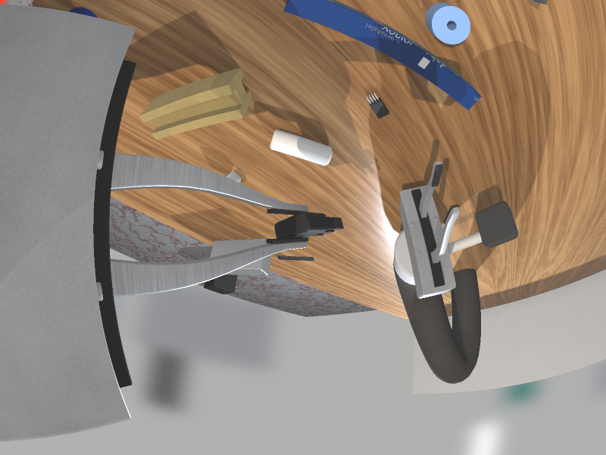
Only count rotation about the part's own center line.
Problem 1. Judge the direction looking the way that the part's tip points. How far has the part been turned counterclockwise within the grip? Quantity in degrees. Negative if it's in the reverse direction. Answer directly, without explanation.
18

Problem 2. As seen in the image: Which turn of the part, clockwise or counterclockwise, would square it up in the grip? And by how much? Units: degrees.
clockwise, 18°

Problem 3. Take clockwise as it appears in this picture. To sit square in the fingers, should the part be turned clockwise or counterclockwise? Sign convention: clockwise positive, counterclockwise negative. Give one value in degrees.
18
